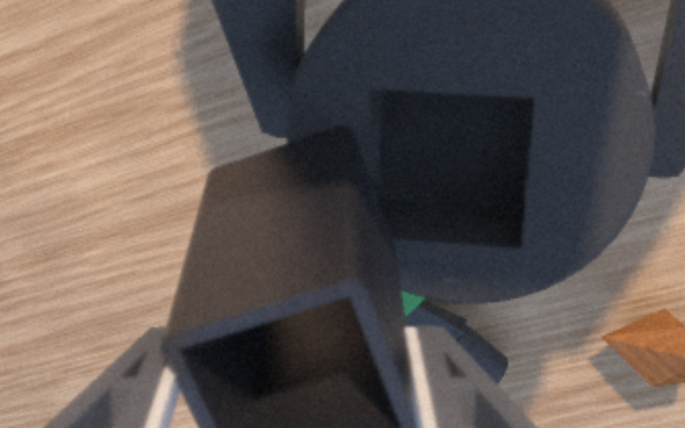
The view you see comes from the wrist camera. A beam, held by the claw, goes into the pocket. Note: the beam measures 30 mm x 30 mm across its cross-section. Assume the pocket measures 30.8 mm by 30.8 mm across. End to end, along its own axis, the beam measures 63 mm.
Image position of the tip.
(302, 214)
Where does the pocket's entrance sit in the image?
(446, 170)
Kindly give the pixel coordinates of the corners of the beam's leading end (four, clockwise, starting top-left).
(203, 171), (350, 122), (398, 255), (259, 299)
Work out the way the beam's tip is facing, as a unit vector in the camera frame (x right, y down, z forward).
[0.00, -0.42, 0.91]
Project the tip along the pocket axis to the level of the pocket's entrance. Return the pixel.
(306, 206)
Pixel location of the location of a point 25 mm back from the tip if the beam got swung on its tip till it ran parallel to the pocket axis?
(274, 270)
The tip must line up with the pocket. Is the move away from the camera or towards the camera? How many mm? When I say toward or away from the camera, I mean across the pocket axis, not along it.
17.5 mm towards
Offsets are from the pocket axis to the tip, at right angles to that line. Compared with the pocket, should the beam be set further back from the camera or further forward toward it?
Further forward
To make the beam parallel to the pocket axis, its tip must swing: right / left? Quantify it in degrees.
10° right
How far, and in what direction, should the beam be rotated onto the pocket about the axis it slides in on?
20 degrees clockwise
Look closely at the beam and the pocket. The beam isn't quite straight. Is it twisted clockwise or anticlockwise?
anticlockwise
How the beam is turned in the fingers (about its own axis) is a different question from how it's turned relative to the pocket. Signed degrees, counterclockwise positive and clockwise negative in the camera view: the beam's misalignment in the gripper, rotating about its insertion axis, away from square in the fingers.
20°
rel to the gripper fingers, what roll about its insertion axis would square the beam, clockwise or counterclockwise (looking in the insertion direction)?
clockwise
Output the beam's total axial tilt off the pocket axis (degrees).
10
